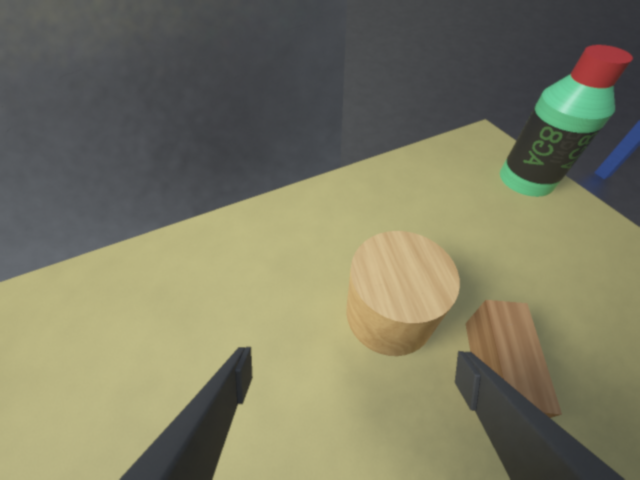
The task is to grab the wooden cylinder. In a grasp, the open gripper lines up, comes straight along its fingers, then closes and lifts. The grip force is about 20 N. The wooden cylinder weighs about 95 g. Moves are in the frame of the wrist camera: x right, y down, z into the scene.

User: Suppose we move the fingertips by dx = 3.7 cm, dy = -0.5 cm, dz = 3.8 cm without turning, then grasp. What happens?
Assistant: It slips out as the fingers close.
